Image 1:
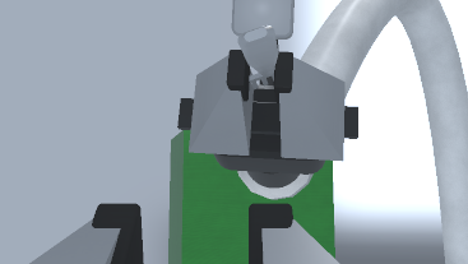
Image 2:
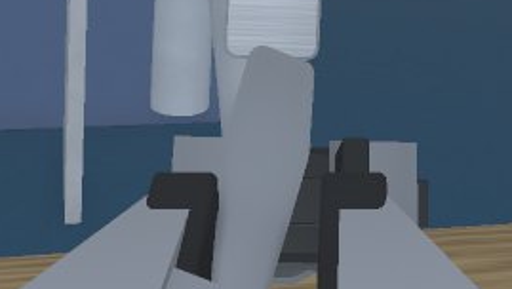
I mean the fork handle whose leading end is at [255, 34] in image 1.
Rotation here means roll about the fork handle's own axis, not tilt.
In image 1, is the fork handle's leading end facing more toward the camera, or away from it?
Toward
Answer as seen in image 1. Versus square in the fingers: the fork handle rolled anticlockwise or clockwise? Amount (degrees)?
Anticlockwise, 22°
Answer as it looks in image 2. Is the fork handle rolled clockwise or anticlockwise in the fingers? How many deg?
Clockwise, 22°
